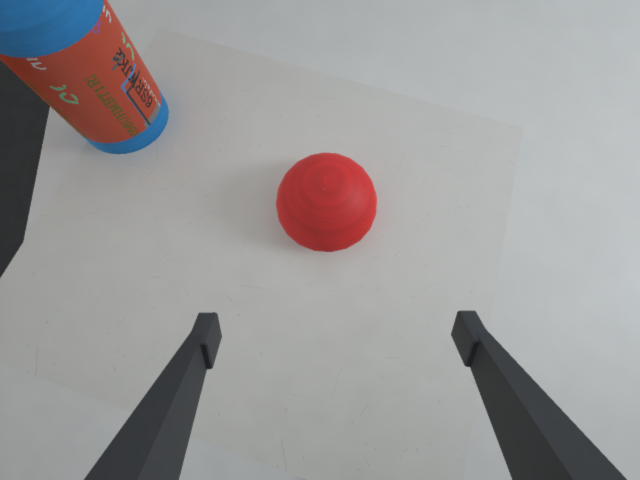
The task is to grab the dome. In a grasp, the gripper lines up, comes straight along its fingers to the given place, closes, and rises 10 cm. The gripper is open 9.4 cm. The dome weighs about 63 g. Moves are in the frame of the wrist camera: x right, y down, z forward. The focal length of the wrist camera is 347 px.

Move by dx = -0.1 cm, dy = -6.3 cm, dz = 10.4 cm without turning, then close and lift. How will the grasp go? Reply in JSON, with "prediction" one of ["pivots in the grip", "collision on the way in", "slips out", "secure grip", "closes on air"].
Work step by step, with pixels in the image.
Open fingertips: [260, 198] and [394, 198]
Their height above the table: 1.3 cm
Way in: clear.
The fingers overlap it by 2.7 cm from their tips.
Width at the pads: 7.0 cm
Once gripped, the pads press on it about 15° from head-on.
Weight: about 63 g
Center of mass: [327, 195]
The pads can hold that.
Answer: {"prediction": "secure grip"}
